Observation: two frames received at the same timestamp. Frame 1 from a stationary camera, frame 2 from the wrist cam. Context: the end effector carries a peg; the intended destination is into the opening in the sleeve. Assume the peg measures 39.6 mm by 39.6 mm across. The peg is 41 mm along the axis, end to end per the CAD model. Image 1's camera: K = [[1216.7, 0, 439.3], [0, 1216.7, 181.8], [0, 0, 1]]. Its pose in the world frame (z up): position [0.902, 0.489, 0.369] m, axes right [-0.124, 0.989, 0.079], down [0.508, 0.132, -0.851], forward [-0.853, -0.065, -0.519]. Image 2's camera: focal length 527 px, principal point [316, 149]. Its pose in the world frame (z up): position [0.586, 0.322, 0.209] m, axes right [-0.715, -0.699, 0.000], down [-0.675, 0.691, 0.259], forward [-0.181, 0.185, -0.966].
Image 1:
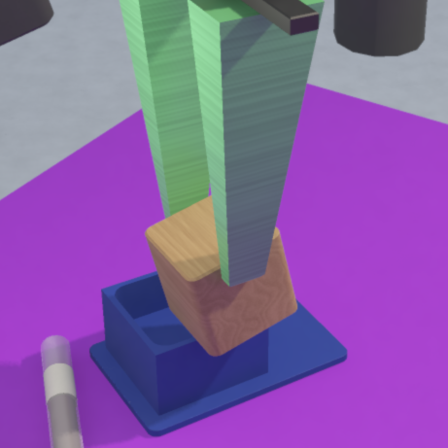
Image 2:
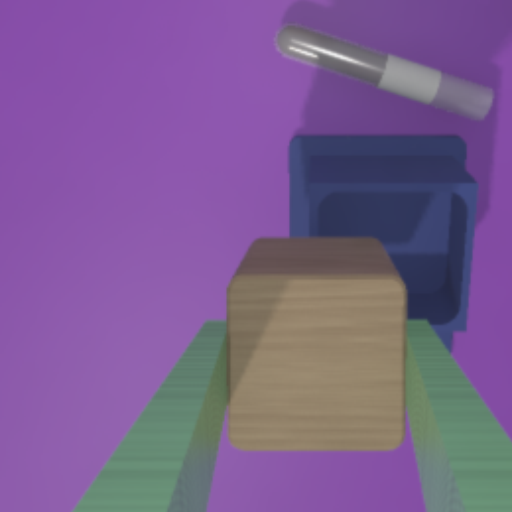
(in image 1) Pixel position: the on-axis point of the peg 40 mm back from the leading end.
[211, 233]

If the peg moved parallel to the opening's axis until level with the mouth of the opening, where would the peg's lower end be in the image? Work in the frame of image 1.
[233, 322]

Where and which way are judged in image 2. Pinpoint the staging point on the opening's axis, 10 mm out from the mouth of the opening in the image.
[395, 276]

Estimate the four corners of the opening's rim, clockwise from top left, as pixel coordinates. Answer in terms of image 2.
[317, 191], [469, 191], [458, 325], [317, 325]

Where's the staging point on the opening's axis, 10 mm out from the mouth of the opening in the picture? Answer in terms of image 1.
[183, 281]

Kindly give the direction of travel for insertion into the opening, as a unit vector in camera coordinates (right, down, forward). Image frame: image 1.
[-0.08, 0.85, 0.52]

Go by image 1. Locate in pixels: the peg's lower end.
[233, 308]

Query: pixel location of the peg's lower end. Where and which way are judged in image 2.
[316, 302]

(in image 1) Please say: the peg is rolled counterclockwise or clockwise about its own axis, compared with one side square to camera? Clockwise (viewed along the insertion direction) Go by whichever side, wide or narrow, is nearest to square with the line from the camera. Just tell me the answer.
counterclockwise

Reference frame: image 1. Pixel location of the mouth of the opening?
[184, 301]

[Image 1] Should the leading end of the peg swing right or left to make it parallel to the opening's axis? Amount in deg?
left, 11°

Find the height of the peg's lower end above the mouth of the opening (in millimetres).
7.3 mm

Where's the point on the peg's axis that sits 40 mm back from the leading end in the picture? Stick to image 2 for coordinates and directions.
[316, 362]

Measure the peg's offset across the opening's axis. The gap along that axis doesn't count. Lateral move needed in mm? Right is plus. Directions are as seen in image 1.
-19.3 mm

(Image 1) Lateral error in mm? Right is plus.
19.3 mm

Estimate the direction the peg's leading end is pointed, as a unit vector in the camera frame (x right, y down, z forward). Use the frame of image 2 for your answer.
[0.00, -0.04, 1.00]

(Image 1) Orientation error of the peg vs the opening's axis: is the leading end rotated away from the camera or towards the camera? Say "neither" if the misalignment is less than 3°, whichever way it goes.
away

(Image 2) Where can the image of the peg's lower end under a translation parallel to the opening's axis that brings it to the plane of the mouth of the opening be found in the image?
[316, 290]

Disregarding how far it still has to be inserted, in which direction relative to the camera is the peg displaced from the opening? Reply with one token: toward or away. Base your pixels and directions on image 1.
toward

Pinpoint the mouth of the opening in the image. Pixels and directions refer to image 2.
[390, 260]

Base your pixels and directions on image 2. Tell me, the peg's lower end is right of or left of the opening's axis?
left
